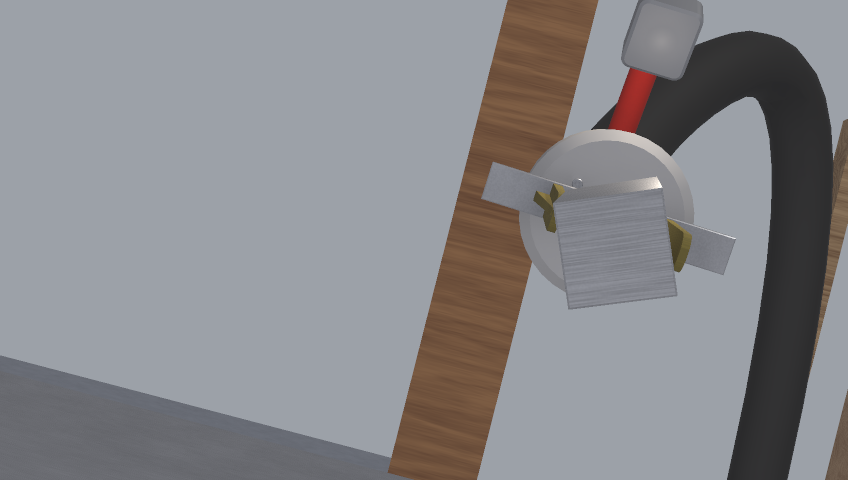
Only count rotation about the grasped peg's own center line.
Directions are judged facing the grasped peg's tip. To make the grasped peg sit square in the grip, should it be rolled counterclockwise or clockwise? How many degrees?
26.2° clockwise
